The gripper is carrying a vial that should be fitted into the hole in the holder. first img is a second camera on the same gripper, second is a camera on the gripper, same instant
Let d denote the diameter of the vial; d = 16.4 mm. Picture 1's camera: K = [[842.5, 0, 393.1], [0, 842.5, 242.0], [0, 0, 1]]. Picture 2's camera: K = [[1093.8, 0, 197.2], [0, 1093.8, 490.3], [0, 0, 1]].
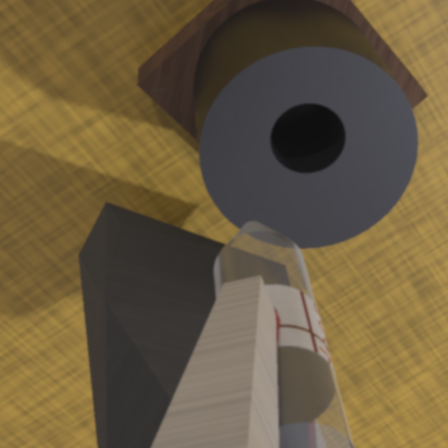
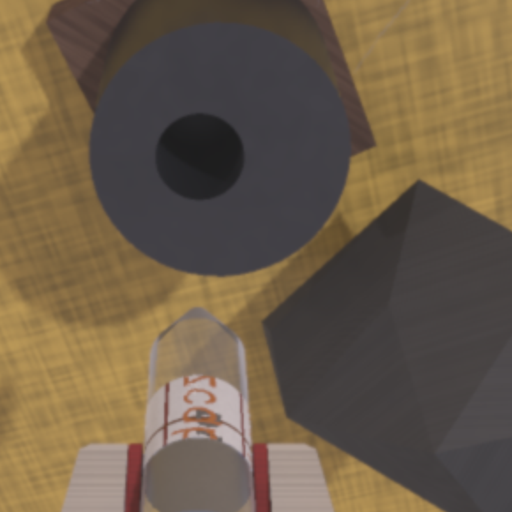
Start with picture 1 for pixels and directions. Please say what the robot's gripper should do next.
Move the vial 16.3 mm right and 0.6 mm to the near side. Then push it straight in.
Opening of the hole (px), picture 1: (308, 139)
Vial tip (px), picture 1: (252, 230)
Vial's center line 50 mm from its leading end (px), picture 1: (283, 398)
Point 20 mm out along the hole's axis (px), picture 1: (322, 177)
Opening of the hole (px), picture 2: (199, 157)
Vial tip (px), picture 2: (197, 316)
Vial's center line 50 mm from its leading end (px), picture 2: (197, 489)
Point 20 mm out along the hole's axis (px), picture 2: (199, 201)
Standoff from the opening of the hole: 33.2 mm
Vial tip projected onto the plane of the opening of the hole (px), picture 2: (197, 234)
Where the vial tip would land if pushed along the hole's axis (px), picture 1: (239, 158)
